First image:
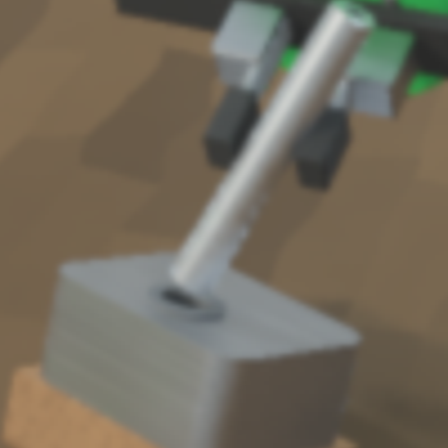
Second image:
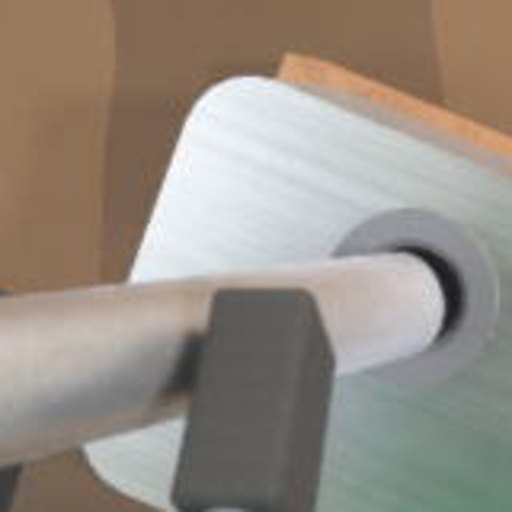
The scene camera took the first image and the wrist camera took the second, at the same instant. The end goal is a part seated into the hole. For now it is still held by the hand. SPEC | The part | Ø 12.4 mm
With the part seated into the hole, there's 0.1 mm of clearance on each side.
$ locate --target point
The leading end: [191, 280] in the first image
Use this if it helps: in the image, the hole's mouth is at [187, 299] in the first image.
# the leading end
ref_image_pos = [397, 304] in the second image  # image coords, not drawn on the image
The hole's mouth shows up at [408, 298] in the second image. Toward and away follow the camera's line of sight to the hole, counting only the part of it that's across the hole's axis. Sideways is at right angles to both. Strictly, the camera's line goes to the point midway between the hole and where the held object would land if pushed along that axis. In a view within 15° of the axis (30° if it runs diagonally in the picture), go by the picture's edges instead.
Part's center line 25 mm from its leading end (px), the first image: [236, 205]
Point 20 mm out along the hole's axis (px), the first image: [202, 228]
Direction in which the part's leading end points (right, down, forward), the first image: [-0.49, 0.77, 0.40]
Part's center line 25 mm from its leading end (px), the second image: [257, 331]
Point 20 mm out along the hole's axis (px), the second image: [364, 325]
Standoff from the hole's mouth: 5.4 mm
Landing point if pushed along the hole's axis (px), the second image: [408, 298]
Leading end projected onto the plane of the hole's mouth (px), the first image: [187, 299]
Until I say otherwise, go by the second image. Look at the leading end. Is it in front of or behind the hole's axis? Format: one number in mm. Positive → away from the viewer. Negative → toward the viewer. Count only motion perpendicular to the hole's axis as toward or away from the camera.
0.0
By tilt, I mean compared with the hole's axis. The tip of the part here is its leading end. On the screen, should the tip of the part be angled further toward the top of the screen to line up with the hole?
Yes
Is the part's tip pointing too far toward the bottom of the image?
Yes
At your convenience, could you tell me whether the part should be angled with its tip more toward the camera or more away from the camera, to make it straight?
Away
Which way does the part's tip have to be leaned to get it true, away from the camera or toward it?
Away
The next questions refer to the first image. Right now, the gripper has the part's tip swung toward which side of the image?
Left
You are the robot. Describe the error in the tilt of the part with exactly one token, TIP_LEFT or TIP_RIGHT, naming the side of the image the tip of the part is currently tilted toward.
TIP_LEFT
